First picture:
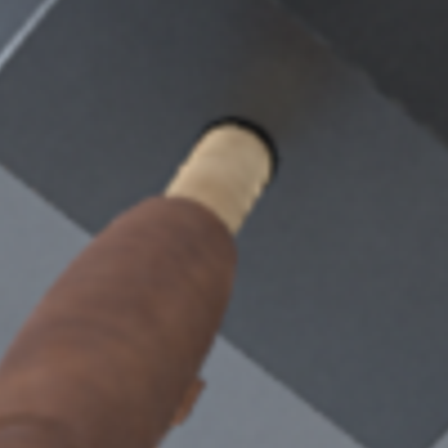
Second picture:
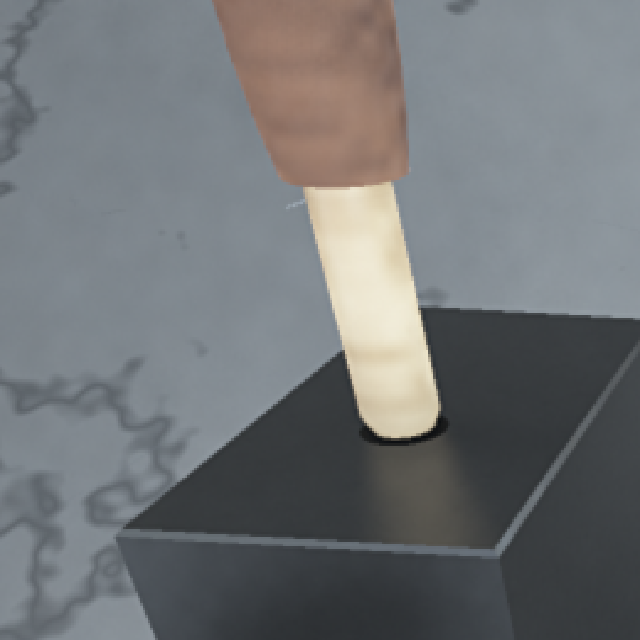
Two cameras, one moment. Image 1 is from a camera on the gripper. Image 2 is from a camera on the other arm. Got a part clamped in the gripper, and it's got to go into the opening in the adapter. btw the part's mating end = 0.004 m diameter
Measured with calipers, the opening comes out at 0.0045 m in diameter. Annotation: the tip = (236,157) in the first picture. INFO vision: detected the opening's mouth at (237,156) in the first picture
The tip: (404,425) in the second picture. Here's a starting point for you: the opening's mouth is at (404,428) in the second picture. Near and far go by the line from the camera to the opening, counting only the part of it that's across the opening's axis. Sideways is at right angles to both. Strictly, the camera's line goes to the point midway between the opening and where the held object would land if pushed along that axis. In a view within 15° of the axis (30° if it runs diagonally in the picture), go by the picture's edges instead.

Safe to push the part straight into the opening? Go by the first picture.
Yes. It's lined up and straight, so slide it straight in.
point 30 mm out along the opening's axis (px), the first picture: (81,401)
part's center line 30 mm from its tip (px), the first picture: (80,402)
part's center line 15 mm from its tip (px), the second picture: (335,132)
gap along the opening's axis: 0.2 mm
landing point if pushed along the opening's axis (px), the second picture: (404,428)
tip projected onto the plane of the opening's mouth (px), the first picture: (237,156)
